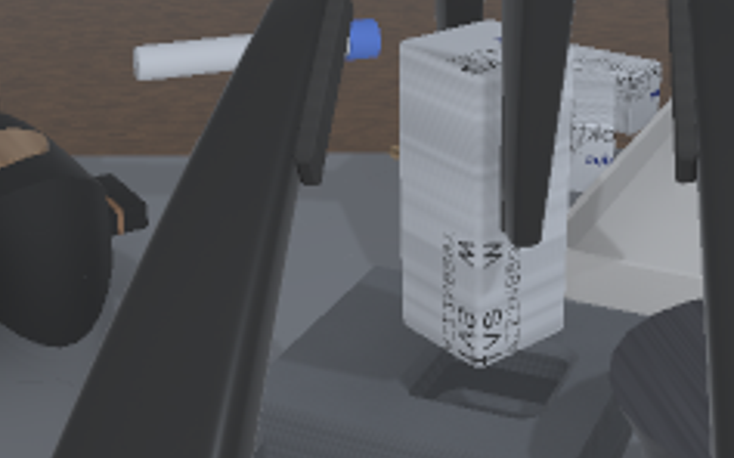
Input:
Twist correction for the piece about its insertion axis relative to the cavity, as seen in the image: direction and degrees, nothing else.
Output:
counterclockwise 27.2°

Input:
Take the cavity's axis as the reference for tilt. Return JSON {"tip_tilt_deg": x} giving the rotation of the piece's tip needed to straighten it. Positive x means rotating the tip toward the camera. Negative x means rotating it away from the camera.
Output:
{"tip_tilt_deg": 2.0}

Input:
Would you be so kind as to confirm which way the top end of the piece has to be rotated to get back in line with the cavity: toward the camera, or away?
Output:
Away

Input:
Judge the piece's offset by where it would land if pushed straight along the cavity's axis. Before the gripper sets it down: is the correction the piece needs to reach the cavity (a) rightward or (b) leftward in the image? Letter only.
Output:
a

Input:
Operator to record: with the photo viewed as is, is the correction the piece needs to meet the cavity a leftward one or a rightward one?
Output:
Rightward

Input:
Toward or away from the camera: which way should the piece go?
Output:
Toward the camera

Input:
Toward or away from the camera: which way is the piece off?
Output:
Away from the camera

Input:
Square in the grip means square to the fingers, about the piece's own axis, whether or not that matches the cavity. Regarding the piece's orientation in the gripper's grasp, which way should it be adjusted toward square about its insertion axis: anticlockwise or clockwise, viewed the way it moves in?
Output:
Clockwise
